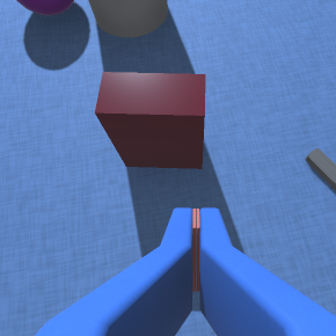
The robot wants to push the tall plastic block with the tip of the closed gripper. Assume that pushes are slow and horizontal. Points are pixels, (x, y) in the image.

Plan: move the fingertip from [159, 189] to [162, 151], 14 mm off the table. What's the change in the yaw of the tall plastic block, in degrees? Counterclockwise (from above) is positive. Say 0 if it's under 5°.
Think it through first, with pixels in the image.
In the image, it goes mostly up.
The center of mass is at [159, 127]. Projected to the push's height, it's at [163, 144].
The push's line passes through the center of mass.
Pushing up, through the center of mass, slides it with almost no turn.
Answer: 0
